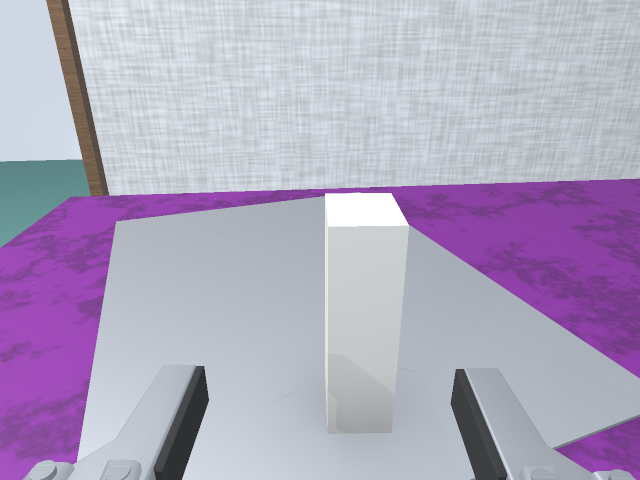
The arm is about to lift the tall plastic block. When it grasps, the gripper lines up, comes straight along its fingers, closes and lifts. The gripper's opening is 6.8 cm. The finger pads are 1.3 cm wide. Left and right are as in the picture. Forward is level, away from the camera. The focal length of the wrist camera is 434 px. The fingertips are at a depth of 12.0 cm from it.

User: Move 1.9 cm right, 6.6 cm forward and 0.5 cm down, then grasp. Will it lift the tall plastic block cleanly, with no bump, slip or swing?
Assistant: Yes.
